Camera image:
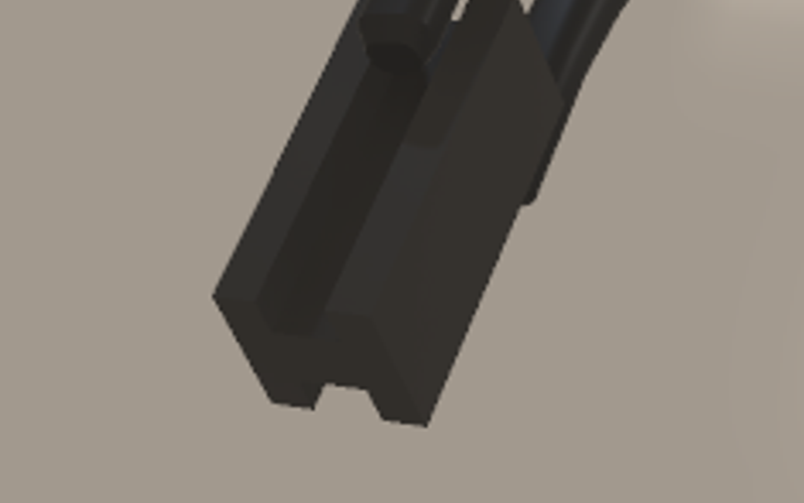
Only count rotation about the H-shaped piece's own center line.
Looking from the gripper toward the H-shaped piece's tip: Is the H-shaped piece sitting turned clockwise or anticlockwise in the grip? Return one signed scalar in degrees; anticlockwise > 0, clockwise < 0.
7

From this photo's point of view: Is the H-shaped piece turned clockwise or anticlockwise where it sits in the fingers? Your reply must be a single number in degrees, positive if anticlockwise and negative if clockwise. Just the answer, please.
-7
